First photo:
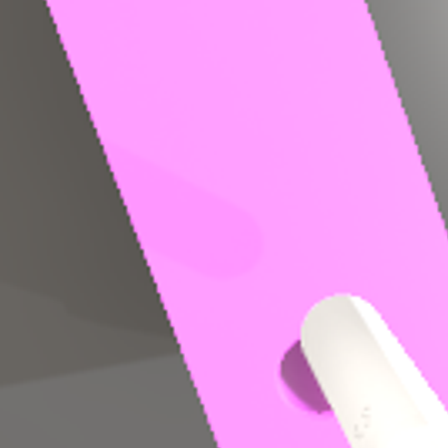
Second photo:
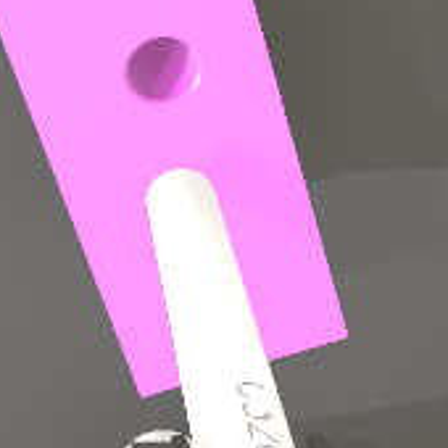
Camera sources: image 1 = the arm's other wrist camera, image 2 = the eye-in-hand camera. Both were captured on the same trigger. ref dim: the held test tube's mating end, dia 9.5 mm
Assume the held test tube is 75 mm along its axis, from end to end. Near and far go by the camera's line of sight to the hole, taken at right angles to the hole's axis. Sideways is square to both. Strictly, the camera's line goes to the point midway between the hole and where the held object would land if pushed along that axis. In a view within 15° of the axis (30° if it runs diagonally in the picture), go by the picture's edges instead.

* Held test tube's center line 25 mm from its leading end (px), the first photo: x=393, y=422
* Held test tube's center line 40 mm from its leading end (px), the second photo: x=227, y=385
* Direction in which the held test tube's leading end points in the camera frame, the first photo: [-0.06, -0.15, 0.99]
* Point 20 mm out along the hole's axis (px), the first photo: x=344, y=442
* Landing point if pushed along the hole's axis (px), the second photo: x=159, y=140
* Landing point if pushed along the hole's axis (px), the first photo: x=320, y=285
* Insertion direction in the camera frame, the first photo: [0.00, -0.15, 0.99]
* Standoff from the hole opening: 16.7 mm

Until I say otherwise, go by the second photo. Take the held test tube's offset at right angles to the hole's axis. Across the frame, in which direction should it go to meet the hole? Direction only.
right

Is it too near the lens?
No

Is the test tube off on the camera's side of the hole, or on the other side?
the other side

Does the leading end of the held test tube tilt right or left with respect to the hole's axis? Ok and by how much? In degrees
Right, 3°
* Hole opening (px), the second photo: x=163, y=71
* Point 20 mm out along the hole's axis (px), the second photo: x=189, y=132
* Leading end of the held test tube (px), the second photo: x=179, y=195
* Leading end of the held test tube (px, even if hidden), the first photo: x=339, y=332
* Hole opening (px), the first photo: x=320, y=375
